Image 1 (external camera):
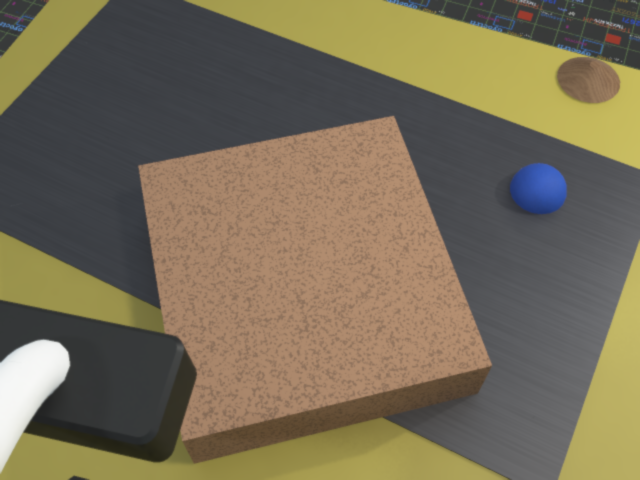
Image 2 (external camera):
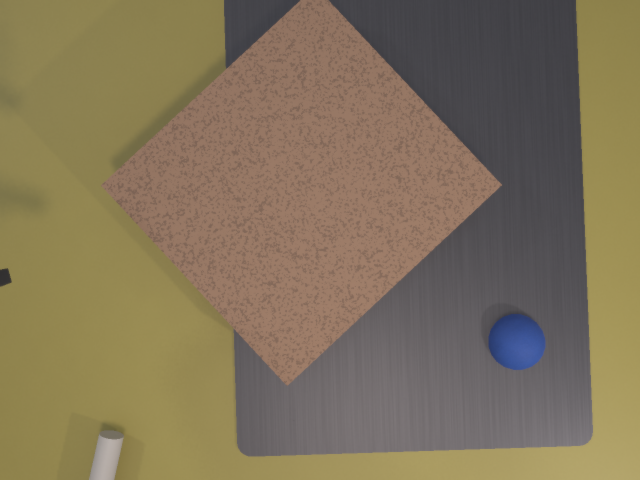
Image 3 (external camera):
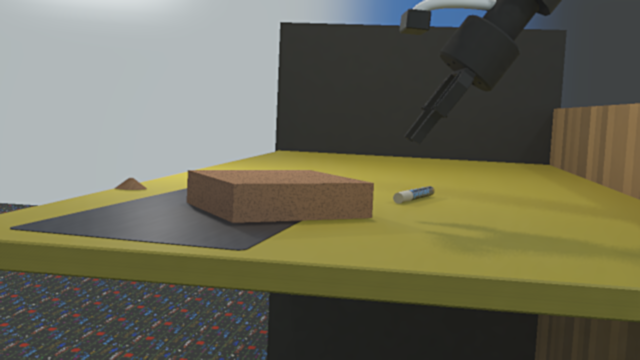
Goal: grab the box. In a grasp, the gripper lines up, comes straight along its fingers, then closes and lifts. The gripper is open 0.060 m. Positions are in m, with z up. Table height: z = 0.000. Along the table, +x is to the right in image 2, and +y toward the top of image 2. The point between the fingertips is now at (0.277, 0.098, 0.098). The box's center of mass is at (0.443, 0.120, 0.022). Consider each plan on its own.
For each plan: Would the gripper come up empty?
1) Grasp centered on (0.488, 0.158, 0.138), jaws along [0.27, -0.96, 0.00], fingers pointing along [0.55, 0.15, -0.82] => Yes
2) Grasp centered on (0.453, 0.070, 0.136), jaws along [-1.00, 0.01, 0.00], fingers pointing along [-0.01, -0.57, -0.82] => Yes
